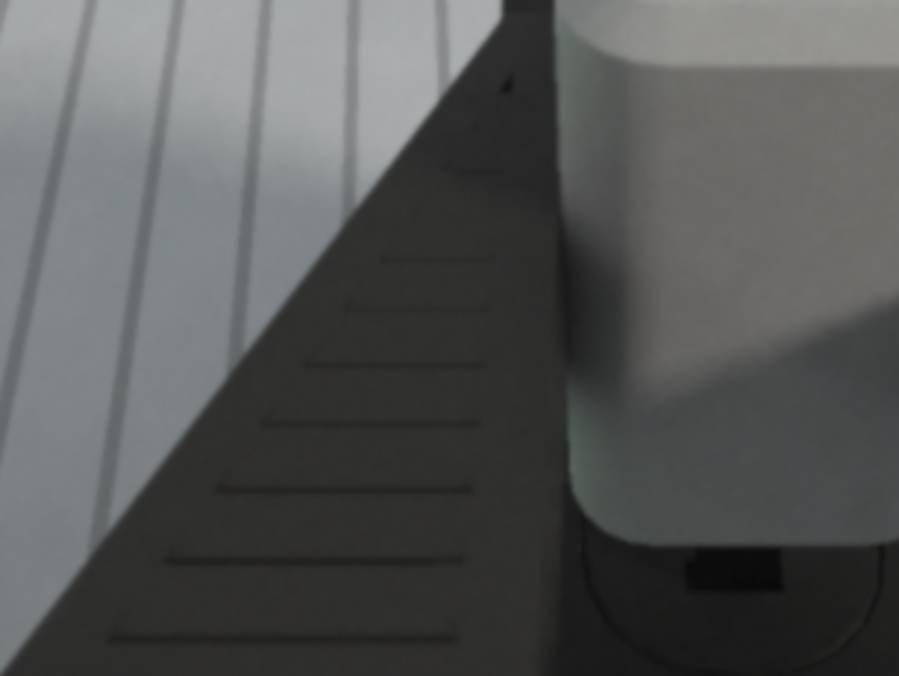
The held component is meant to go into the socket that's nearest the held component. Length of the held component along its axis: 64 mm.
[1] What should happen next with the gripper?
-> It's lined up and straight, so push it straight in.

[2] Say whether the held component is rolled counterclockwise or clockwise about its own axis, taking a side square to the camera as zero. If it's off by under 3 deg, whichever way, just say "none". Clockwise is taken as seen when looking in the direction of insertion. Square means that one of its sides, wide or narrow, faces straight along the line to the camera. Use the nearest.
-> counterclockwise

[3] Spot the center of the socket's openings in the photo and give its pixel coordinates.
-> (729, 503)

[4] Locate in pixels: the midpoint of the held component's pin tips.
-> (730, 504)

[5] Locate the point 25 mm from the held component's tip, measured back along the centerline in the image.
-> (749, 303)

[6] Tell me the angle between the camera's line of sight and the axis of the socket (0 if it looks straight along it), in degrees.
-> 32

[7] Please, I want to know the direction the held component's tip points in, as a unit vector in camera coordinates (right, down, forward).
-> [-0.01, 0.73, 0.68]

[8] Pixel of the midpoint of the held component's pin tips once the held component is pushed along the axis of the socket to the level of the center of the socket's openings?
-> (730, 505)
